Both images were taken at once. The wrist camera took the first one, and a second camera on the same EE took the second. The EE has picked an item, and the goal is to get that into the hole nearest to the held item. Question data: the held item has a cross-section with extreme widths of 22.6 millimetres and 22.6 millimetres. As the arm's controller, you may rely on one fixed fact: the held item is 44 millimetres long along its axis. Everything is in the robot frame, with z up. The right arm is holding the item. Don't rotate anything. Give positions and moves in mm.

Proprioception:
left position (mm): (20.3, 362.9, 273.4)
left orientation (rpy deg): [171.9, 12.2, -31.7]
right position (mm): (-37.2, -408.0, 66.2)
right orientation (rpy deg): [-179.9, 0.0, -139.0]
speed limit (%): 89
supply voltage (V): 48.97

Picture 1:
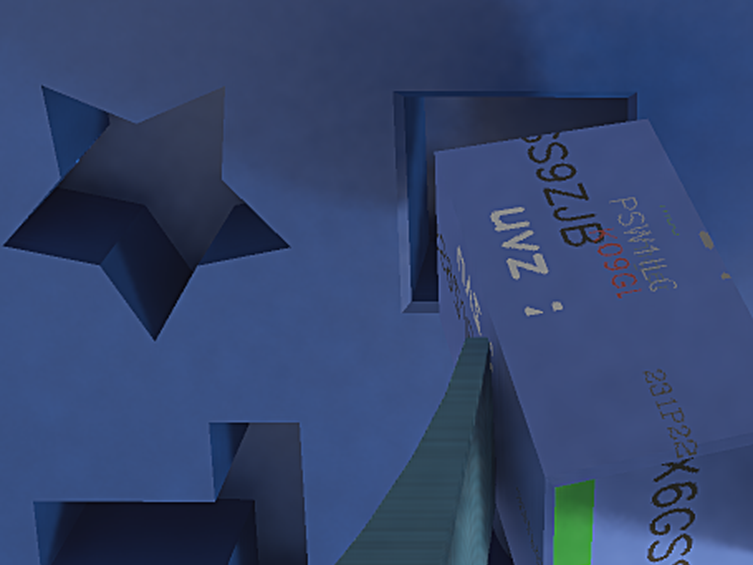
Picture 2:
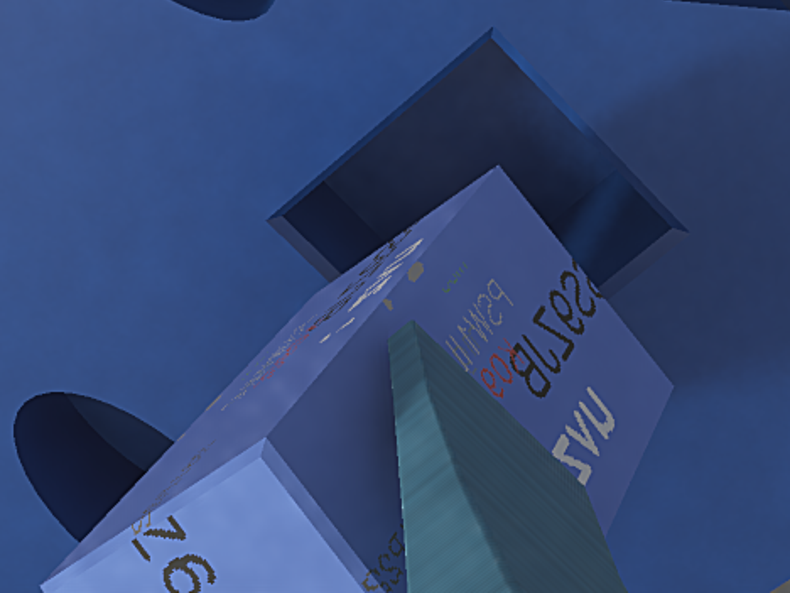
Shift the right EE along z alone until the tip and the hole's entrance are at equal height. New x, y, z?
(-37.2, -408.0, 55.4)
